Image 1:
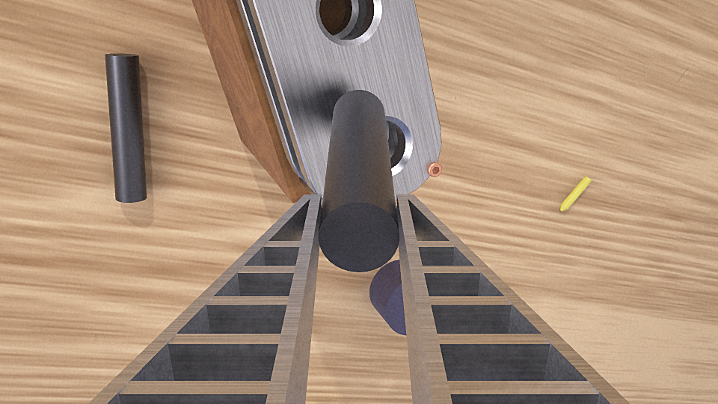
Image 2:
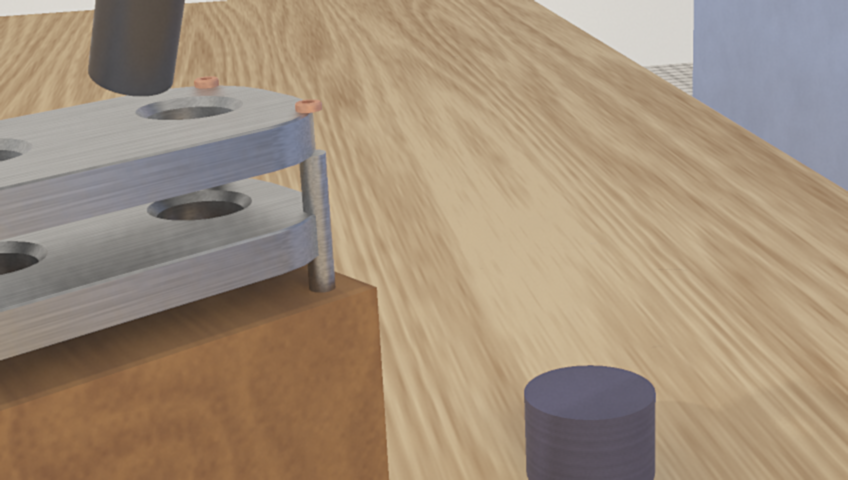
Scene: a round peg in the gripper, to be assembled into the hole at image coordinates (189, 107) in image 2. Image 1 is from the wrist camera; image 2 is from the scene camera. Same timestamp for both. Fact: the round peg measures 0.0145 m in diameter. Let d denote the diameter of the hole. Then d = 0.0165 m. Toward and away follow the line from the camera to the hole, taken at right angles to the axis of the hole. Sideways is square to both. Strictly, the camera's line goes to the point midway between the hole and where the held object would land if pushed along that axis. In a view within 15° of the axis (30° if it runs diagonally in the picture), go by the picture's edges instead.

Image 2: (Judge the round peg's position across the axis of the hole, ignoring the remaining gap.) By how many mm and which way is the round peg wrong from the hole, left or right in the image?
9.6 mm left
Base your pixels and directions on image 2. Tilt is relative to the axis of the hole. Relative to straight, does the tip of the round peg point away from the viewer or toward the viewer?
away
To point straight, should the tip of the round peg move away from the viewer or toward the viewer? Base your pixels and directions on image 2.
toward
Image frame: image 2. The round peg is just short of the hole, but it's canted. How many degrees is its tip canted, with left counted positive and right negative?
+12°
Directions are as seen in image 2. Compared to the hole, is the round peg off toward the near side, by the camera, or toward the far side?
Toward the near side, 14.3 mm.
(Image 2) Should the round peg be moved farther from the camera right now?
Yes
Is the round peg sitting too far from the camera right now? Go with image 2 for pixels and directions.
No
